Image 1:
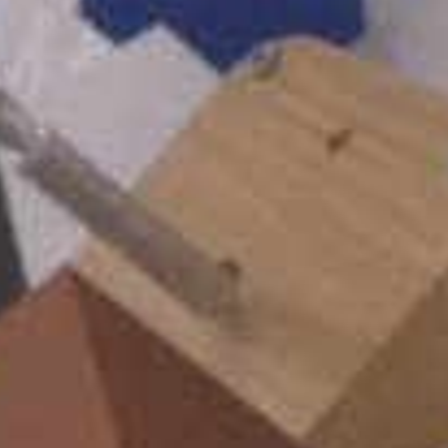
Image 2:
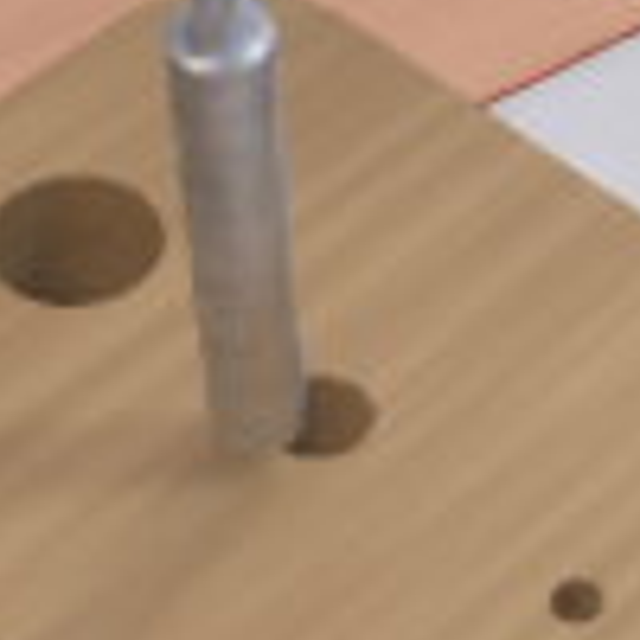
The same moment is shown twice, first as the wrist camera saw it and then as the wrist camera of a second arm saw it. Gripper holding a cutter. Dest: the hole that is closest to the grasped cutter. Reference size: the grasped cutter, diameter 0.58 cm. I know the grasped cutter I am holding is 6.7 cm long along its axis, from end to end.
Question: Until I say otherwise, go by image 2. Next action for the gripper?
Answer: Shift the cutter 4 mm to the right and 2 mm further from the camera. Then push it straight in.
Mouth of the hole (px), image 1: (216, 284)
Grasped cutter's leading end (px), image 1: (218, 299)
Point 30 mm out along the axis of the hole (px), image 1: (30, 134)
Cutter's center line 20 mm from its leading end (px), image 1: (94, 199)
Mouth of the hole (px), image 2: (317, 414)
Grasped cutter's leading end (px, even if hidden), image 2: (257, 424)
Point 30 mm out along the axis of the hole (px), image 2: (287, 23)
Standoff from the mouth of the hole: 1 mm
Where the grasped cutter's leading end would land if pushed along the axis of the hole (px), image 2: (259, 440)
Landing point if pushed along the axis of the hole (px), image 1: (226, 306)
